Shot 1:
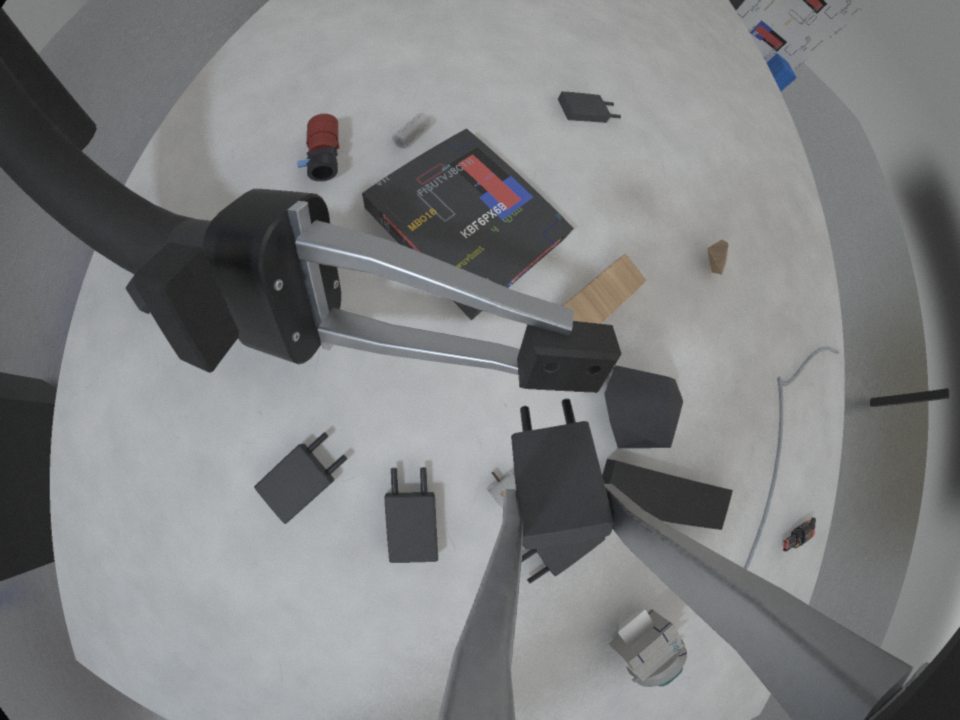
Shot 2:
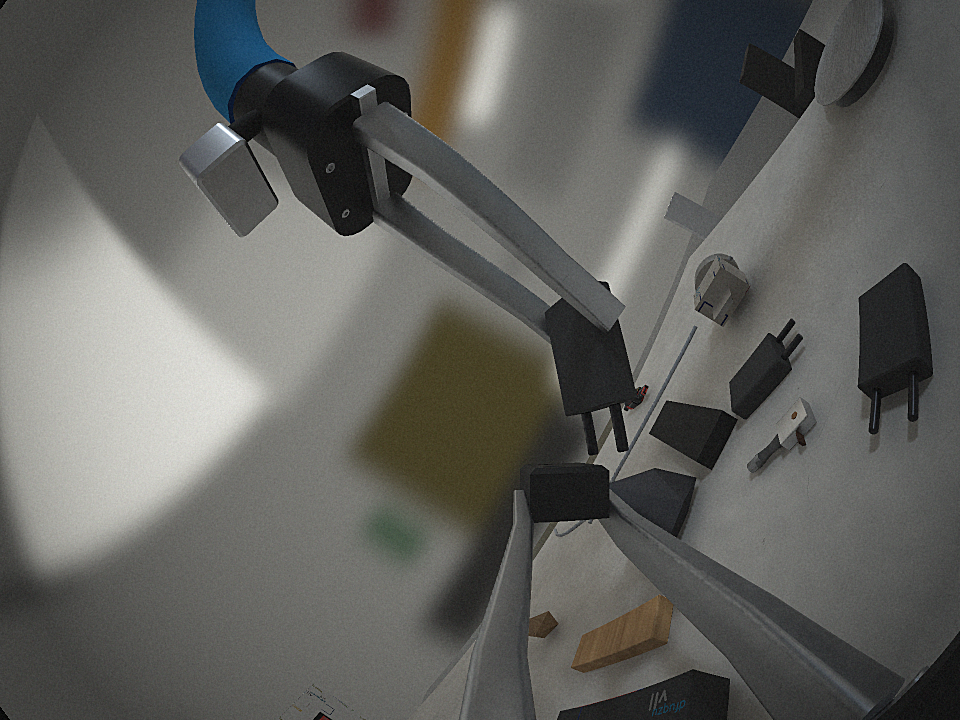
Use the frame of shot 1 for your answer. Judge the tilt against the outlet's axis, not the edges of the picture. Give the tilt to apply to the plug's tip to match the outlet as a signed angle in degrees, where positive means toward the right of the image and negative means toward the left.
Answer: +3.2°
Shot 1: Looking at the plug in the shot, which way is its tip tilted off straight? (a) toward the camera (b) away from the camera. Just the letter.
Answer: b
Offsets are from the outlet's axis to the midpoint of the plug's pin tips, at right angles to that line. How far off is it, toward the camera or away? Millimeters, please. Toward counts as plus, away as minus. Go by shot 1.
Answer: -17.9 mm
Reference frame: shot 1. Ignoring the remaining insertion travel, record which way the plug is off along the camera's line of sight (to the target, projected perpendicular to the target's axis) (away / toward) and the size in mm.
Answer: Away, 17.9 mm
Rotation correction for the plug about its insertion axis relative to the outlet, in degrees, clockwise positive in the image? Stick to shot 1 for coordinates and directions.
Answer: +19.1
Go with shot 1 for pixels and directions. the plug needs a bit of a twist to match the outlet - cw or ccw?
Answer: cw
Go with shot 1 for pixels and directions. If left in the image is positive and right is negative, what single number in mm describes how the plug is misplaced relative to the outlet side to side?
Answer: +14.5 mm
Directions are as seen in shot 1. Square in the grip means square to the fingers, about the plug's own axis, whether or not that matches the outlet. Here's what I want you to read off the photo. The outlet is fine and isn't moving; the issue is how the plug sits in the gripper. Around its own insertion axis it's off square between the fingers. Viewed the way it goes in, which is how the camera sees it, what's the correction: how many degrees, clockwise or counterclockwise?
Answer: 12.0 degrees clockwise
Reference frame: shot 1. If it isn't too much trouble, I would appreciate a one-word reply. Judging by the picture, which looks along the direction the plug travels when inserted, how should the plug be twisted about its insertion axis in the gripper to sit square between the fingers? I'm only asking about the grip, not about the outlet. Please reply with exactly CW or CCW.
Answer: CW
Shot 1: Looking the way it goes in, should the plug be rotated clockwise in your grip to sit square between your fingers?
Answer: Yes
